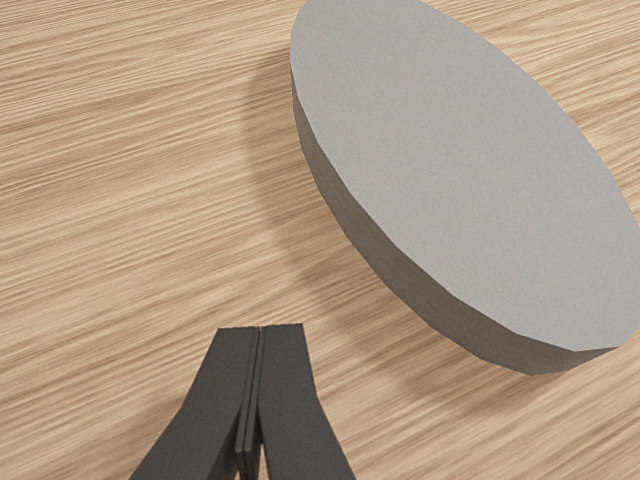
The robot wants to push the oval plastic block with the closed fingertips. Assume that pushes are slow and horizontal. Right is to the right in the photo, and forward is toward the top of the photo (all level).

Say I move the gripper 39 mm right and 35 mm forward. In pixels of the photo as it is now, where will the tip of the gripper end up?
(426, 208)

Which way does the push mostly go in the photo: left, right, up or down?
right

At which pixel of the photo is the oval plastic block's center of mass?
(425, 136)

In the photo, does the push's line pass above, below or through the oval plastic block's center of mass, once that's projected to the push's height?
Below it

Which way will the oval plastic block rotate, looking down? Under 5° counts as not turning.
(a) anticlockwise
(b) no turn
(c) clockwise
a

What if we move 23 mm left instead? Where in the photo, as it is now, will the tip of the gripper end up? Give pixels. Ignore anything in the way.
(149, 343)
